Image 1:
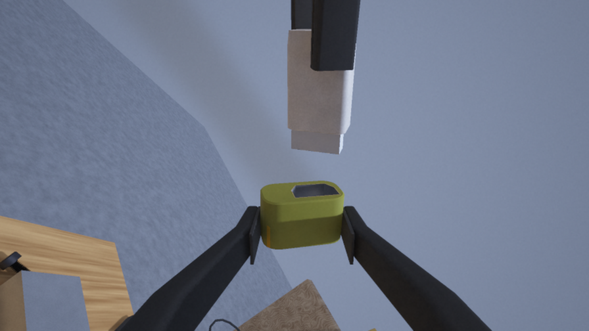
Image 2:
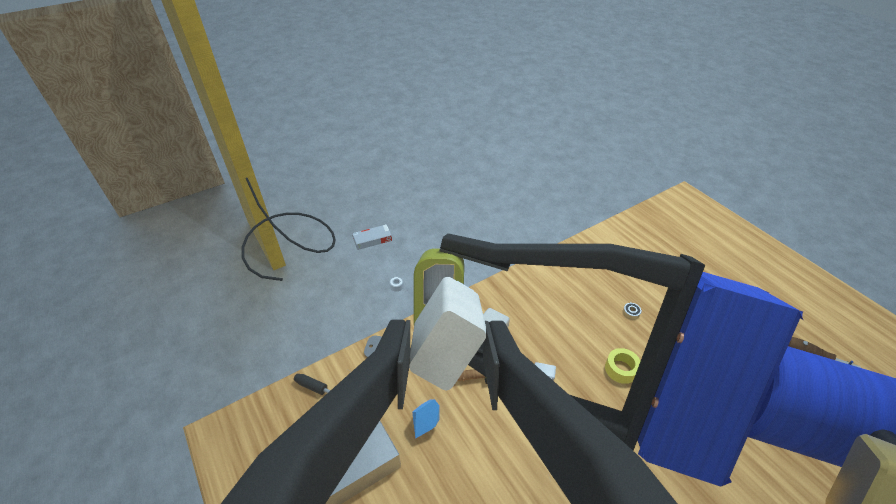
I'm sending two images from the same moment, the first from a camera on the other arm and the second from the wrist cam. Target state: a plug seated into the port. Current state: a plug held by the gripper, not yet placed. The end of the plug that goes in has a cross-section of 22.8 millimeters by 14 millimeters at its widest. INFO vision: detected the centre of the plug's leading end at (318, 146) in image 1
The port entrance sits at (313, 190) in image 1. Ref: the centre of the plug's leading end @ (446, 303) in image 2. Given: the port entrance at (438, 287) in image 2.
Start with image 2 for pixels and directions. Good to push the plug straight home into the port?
Not yet. Swing the plug's tail end 3° left and 2° up in the image, pivoting on its tip. Roll it 31° counterclockwise, as seen from its tail end. Move the plug 5.2 mm left and 0.8 mm up in the image. Then slide it straight in.
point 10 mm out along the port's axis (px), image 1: (314, 172)
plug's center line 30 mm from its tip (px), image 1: (320, 83)
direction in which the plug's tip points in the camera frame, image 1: [-0.01, 0.91, 0.42]
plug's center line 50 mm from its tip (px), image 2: (447, 349)
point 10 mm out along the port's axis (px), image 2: (437, 292)
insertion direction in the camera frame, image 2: [0.04, -0.18, 0.98]
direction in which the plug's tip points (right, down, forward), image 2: [-0.02, -0.22, 0.98]
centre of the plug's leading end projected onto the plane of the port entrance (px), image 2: (449, 289)
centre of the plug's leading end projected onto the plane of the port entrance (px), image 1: (315, 194)
